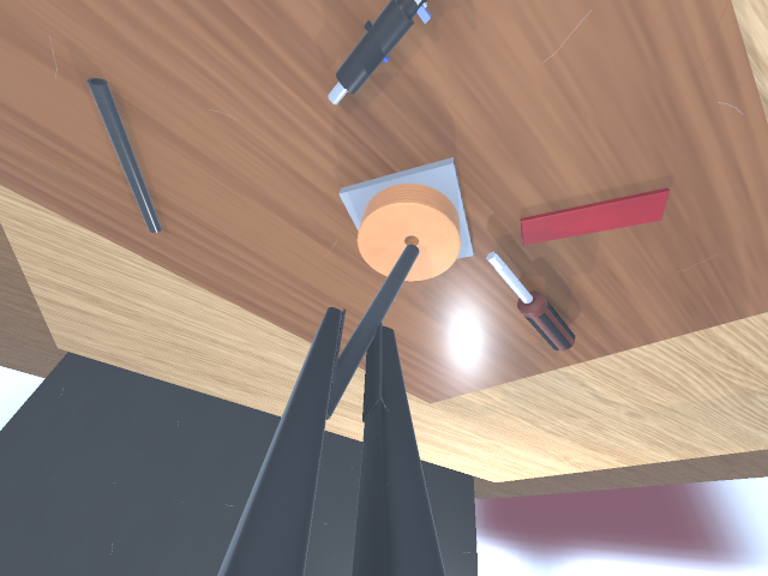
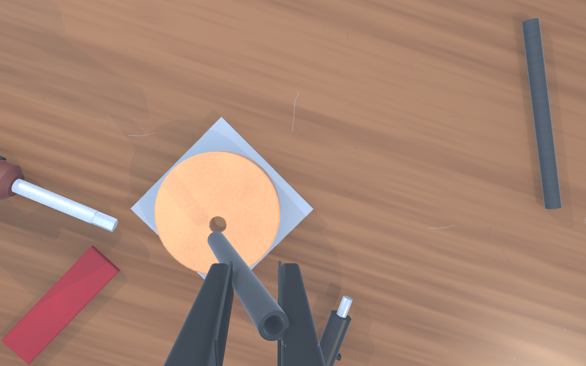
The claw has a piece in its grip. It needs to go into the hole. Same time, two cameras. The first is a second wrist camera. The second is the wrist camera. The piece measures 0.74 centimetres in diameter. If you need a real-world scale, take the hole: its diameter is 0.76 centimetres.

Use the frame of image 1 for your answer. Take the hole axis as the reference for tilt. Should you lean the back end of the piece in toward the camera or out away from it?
away
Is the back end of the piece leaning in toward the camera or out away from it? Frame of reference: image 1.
toward
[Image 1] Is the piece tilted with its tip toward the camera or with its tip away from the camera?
It's tilted 7.3° with its tip away from the camera.
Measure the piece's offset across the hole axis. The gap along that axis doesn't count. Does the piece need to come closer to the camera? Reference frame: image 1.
No.
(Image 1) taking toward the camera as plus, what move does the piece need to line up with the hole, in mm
-4.3 mm
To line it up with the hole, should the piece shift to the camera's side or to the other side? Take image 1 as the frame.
the other side
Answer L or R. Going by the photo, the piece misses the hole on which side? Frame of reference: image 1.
R
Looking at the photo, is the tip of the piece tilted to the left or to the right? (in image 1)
To the right.
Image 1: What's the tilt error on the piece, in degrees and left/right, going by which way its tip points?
14.6° right
